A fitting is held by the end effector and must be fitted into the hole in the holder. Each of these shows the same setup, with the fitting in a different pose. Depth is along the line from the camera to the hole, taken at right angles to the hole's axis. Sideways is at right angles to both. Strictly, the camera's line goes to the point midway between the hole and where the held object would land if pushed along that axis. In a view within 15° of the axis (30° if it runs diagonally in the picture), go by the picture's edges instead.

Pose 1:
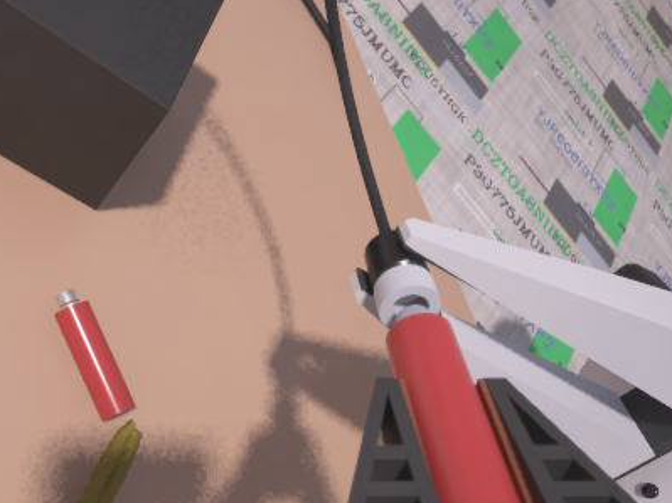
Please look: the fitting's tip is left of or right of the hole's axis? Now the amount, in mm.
0 mm

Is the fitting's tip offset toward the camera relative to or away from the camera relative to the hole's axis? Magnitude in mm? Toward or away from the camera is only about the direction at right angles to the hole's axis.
0 mm
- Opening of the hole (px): (409, 309)
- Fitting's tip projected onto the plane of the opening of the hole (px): (409, 309)

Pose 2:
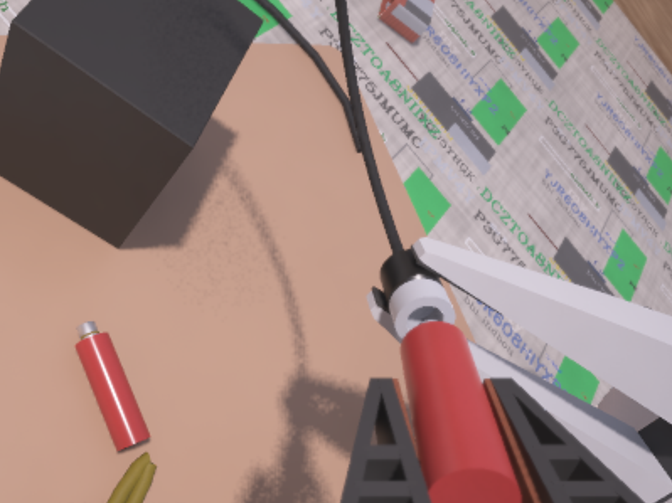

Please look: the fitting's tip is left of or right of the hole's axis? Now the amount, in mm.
0 mm

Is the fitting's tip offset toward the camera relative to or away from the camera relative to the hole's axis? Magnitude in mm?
0 mm
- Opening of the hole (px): (425, 321)
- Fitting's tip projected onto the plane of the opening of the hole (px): (424, 321)

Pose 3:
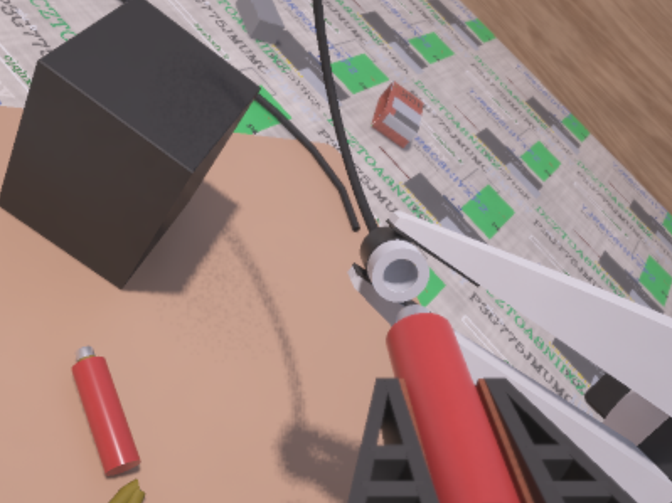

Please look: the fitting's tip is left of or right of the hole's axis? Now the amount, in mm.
Left, 3 mm

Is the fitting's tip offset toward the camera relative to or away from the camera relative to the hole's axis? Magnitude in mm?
Away, 4 mm
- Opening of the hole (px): (400, 275)
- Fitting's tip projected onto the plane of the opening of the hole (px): (398, 292)

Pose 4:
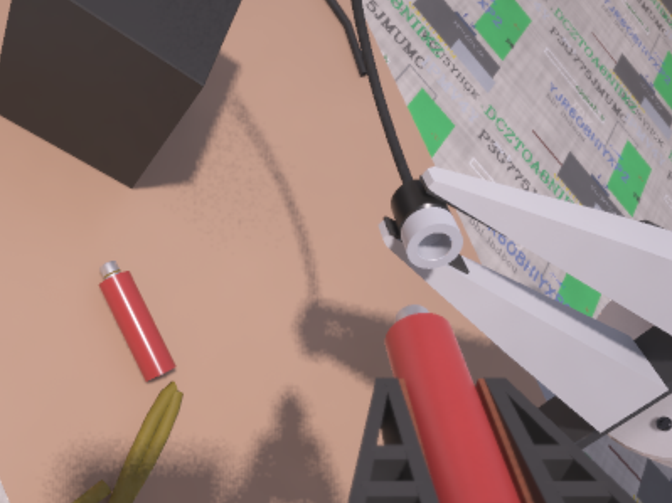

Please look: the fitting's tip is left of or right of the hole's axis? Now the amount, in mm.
Left, 11 mm
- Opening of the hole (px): (434, 246)
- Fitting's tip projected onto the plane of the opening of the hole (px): (390, 251)

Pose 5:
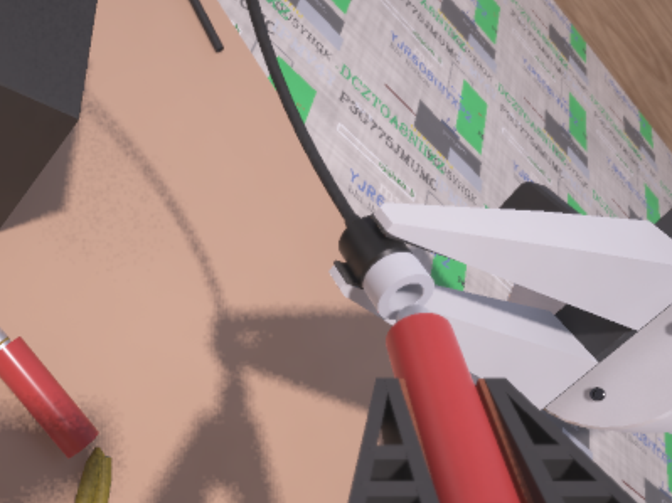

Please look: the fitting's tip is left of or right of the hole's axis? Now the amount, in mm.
Left, 1 mm

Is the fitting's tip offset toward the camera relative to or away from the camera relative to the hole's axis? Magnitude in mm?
Away, 2 mm
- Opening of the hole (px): (406, 297)
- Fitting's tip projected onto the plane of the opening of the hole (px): (404, 305)

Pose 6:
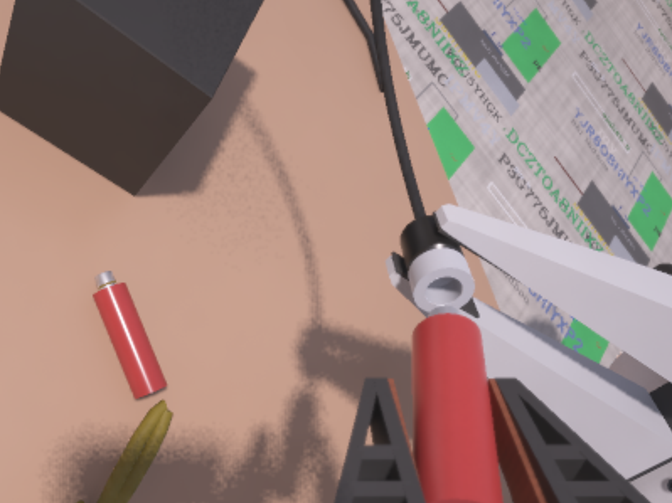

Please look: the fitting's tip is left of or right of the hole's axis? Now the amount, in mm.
Left, 2 mm
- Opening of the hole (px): (443, 291)
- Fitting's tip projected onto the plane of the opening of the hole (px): (436, 291)

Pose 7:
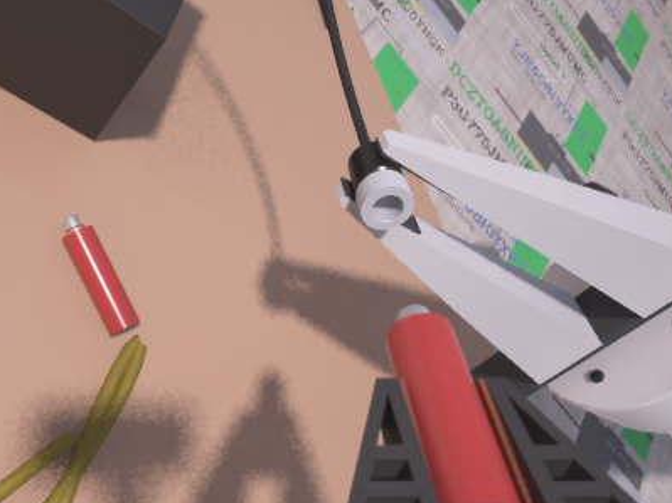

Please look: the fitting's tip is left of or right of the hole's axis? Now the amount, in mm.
Left, 2 mm

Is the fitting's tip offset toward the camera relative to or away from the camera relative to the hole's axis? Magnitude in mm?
Away, 1 mm
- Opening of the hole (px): (387, 208)
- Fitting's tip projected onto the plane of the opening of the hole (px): (379, 215)

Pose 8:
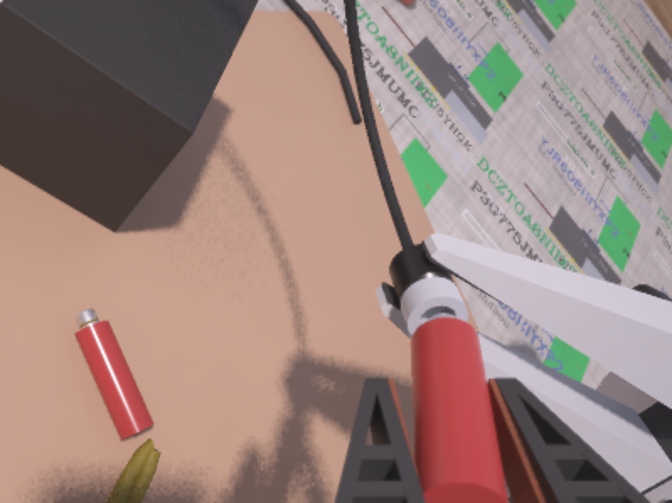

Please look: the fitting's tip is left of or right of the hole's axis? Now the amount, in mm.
Right, 1 mm

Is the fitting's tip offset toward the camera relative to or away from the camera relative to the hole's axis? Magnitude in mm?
Toward, 1 mm
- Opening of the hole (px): (437, 320)
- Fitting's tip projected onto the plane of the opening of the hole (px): (438, 316)
